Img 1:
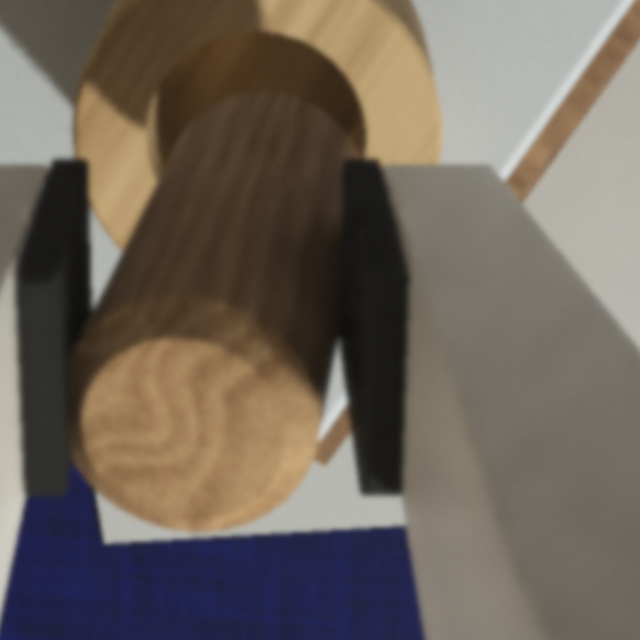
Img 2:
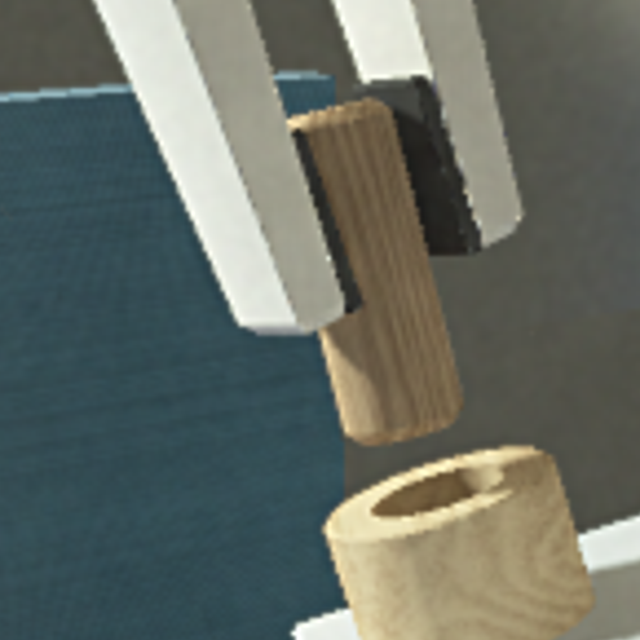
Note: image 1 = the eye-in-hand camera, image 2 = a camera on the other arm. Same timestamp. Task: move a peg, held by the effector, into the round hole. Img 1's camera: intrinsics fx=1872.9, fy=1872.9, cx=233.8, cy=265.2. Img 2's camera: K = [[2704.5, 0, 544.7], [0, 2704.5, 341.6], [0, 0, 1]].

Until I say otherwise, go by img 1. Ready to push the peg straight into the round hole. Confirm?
Not yet. Swing the peg's back end 5 degrees to the right and 3 degrees nearer to the camera, pivoting on its leading end. Move the peg 1.2 mm to the left. Then push it straight in.
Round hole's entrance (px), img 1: (256, 139)
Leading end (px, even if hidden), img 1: (269, 180)
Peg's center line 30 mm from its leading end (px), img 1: (203, 372)
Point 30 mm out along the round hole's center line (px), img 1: (239, 290)
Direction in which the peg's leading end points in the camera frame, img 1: [0.14, -0.39, 0.91]
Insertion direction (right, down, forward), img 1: [0.04, -0.35, 0.94]
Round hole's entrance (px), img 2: (438, 490)
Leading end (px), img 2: (408, 432)
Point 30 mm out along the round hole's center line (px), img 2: (360, 237)
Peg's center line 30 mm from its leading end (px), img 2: (342, 169)
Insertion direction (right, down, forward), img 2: [0.28, 0.94, 0.21]
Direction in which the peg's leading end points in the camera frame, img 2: [0.23, 0.97, 0.12]
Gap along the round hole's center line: 7.5 mm
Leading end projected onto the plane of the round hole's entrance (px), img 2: (427, 494)
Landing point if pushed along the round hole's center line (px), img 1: (271, 148)
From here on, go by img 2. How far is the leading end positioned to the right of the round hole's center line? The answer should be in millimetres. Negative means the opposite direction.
-1.3
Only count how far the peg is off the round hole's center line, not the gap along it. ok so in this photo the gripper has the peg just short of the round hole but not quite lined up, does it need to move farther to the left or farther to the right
farther to the right
